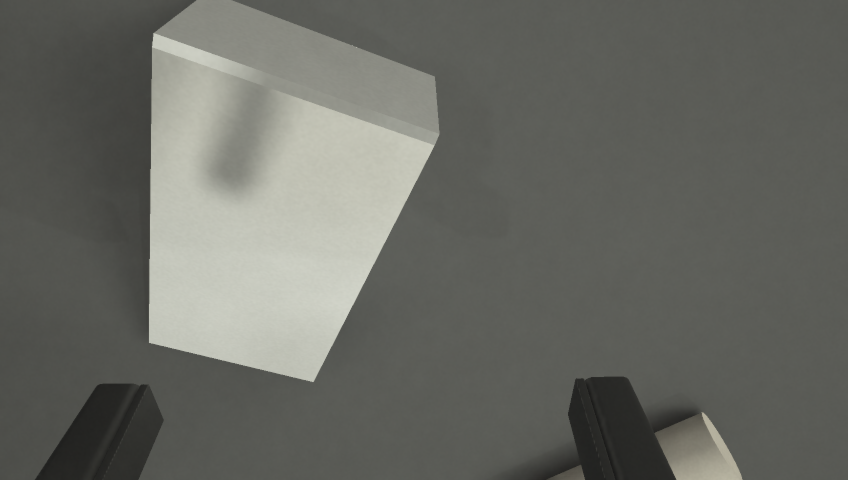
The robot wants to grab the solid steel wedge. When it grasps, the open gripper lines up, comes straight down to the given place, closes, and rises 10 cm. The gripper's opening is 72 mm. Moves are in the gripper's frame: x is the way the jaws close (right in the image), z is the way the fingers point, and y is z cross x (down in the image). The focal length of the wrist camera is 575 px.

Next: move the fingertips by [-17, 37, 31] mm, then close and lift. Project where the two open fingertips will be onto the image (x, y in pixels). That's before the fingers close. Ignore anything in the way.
[174, 398] and [455, 394]

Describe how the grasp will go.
The fingers miss it, and close on air.
